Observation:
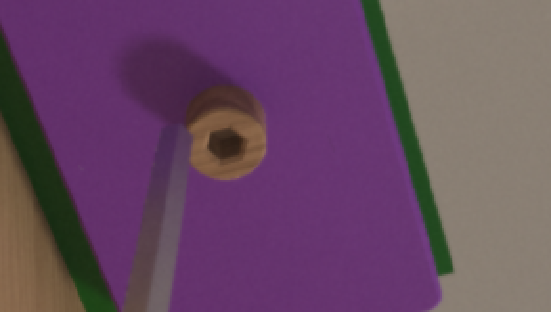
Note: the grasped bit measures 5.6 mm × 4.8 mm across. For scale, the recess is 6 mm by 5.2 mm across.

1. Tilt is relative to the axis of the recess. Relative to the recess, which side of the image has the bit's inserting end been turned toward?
Right

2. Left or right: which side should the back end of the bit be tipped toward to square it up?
Right

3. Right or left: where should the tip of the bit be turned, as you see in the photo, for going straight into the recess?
left

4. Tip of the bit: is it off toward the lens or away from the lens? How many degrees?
Away from the lens, 6°

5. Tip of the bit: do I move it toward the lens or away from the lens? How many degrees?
Toward the lens, 6°

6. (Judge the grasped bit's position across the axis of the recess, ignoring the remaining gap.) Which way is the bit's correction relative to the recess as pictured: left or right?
Right

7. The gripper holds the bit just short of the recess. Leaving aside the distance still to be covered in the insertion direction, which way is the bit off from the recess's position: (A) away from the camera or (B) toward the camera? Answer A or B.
B

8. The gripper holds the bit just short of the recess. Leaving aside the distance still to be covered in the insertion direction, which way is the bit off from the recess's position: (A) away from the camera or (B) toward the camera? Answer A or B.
B

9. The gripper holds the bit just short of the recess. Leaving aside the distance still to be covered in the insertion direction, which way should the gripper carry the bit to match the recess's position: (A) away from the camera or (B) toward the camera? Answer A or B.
A
